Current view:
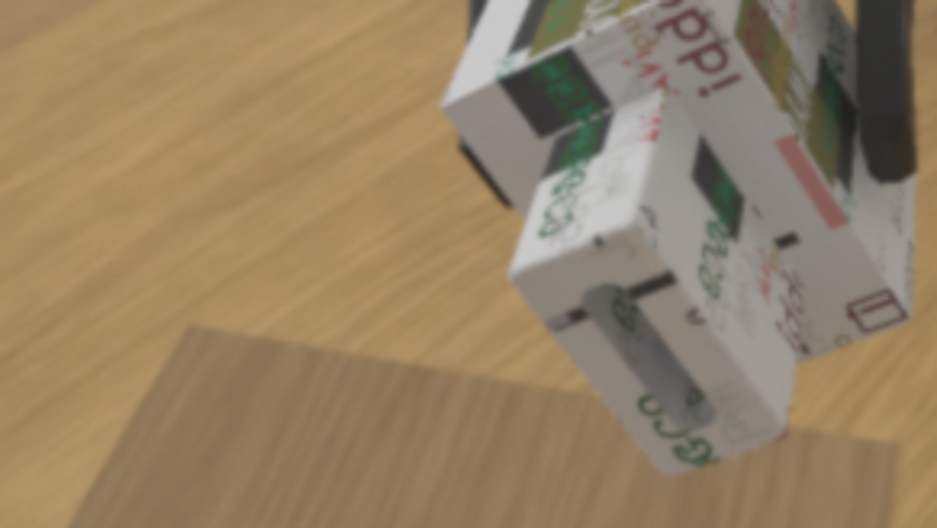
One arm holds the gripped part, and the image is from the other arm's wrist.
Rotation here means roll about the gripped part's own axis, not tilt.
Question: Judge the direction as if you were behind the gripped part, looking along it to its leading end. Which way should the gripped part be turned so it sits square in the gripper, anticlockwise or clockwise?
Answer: anticlockwise
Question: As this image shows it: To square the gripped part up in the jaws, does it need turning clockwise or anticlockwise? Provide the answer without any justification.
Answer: clockwise
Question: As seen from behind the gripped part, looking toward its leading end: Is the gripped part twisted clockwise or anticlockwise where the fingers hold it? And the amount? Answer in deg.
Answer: clockwise, 21°
